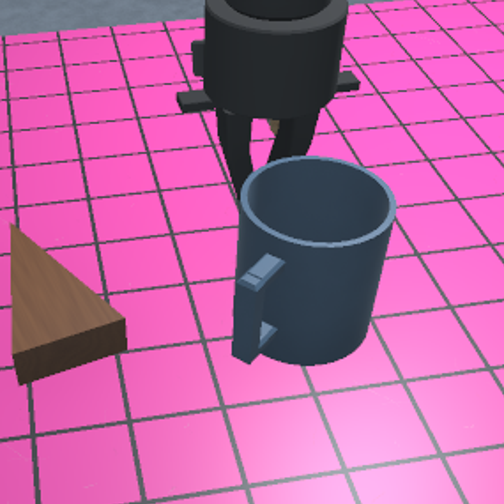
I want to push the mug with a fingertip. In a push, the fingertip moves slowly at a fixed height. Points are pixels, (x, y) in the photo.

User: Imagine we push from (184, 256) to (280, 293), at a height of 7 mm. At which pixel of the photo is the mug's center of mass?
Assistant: (301, 275)

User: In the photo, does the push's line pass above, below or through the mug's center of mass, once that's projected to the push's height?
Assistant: Above it

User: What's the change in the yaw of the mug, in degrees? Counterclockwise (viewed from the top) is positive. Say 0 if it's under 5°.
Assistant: -35
